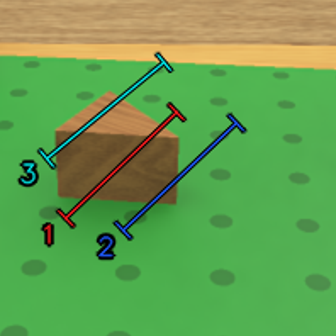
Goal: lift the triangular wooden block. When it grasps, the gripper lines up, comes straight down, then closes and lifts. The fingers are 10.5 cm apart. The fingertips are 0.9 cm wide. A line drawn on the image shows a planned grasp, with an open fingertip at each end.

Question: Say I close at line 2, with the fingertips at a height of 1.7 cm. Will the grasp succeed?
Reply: No.
